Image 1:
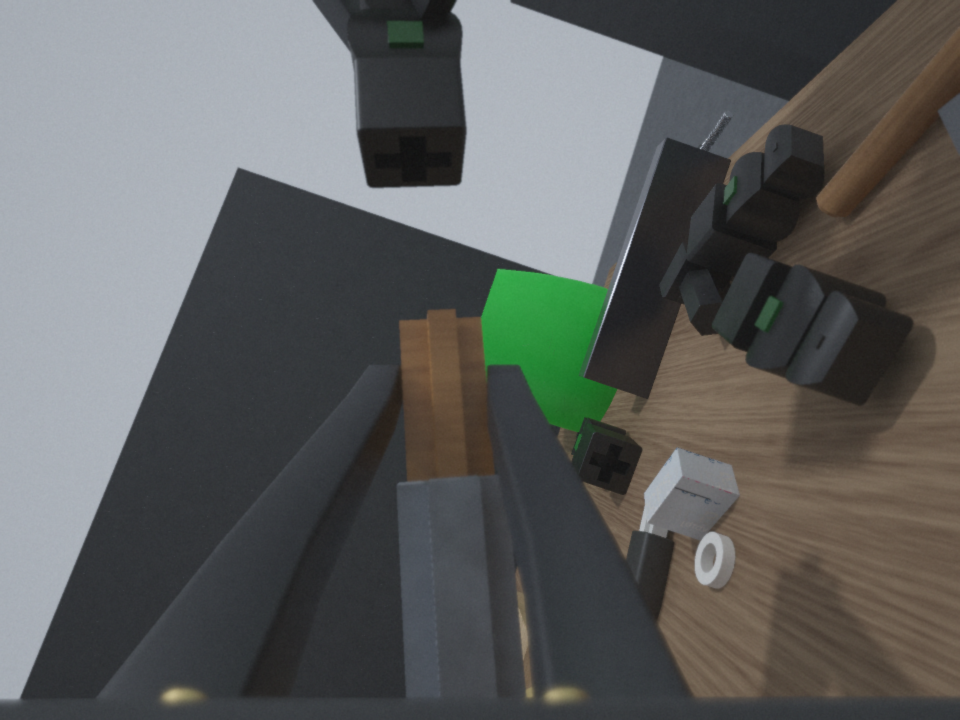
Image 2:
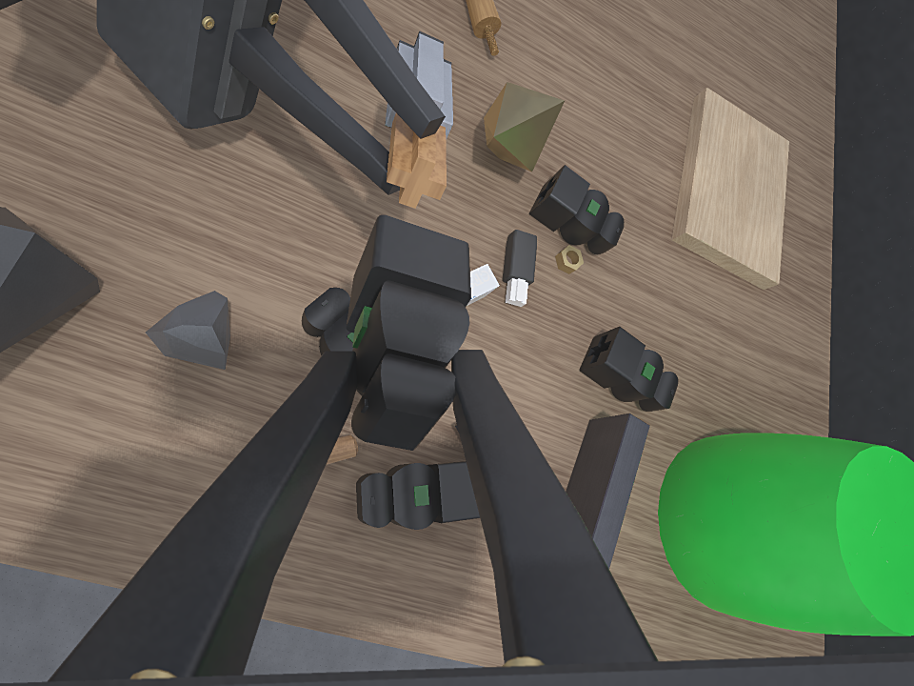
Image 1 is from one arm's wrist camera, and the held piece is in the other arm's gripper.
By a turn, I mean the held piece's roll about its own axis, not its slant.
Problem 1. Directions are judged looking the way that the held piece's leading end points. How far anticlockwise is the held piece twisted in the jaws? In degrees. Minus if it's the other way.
-23
